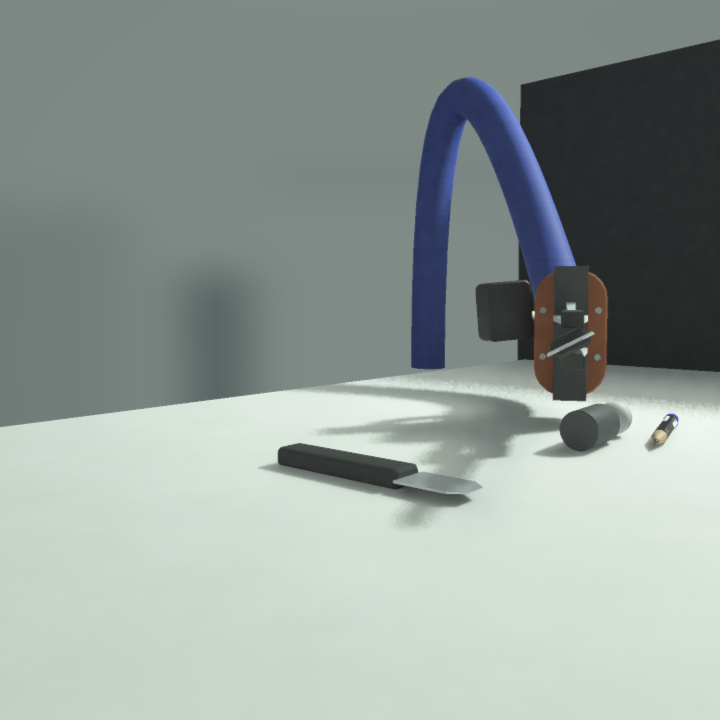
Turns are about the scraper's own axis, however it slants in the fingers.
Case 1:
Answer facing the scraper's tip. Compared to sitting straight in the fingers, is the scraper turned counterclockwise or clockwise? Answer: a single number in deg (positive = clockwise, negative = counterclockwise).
-27.9
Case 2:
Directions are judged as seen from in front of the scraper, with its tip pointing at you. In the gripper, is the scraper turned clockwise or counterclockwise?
counterclockwise
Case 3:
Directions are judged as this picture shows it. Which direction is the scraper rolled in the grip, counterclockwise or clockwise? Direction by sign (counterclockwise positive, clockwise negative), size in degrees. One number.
27.9
